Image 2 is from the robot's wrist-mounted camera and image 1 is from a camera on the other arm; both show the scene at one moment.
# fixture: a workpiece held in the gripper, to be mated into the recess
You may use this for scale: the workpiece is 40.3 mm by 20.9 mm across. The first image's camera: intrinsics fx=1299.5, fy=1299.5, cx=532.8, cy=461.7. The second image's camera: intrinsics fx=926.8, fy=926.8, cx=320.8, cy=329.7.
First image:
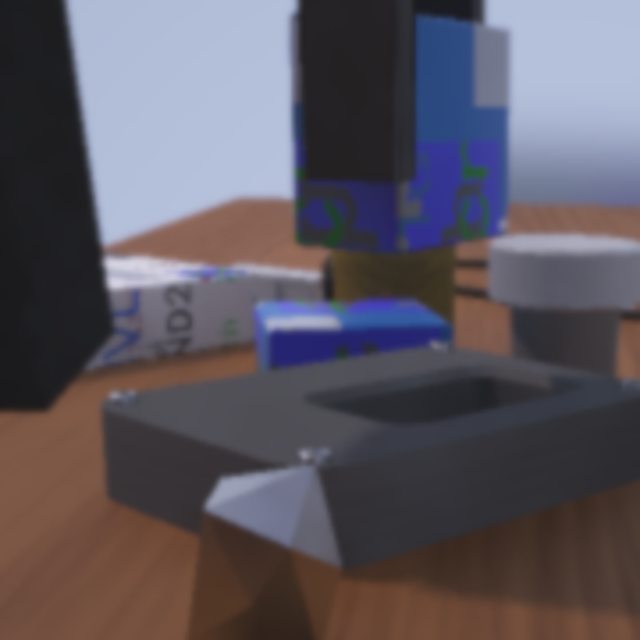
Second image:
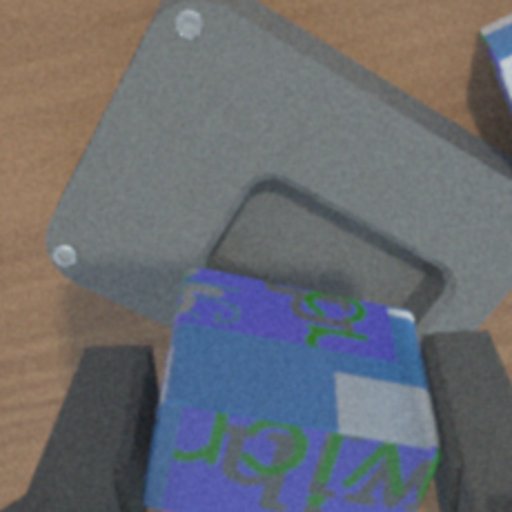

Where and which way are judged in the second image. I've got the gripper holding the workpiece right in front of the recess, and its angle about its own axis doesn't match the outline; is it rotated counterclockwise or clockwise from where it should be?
It's rotated 18° counterclockwise from where it should be.
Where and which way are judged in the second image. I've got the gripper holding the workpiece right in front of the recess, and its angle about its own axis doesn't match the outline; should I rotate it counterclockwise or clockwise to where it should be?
Rotate it 18° clockwise.
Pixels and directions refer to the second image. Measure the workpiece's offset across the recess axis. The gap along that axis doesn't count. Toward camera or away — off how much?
6 mm toward the camera.
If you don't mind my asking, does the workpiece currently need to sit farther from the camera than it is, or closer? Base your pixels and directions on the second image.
farther
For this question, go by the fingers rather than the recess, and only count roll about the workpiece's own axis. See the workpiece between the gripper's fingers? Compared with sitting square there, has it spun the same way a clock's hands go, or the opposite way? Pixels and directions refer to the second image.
It has spun the same way as a clock's hands, by 16°.
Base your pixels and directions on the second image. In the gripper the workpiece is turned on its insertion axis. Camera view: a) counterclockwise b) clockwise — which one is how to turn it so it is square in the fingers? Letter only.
a
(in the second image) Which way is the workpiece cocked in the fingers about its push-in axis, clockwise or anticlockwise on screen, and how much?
clockwise, 16°
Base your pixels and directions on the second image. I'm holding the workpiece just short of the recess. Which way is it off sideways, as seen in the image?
Left.
